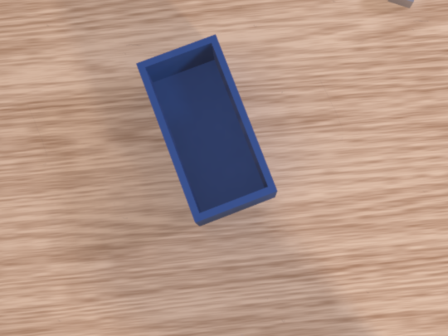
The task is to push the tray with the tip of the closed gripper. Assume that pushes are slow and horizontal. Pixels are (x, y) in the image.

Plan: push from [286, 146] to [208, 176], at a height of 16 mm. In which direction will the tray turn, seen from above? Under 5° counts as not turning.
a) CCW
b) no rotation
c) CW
c
